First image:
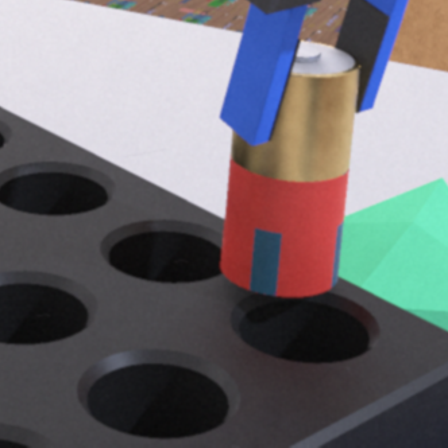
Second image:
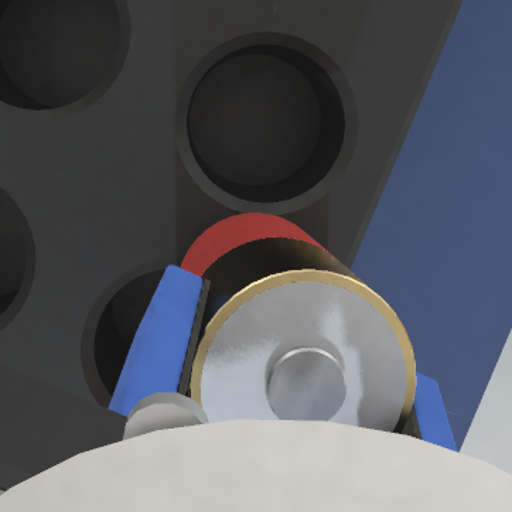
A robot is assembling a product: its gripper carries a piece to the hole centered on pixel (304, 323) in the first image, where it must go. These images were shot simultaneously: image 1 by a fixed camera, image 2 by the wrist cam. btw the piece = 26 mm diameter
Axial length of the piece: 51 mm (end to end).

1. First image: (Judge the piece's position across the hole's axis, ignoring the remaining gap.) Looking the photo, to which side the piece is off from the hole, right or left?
Left
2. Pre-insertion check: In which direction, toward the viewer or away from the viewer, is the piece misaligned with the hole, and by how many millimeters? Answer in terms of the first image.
Away from the viewer, 16.4 mm
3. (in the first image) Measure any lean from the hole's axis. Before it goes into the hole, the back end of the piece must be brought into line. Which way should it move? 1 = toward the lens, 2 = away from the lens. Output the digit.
1
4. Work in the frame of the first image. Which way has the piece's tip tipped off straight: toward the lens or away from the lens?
Toward the lens, by 3°.
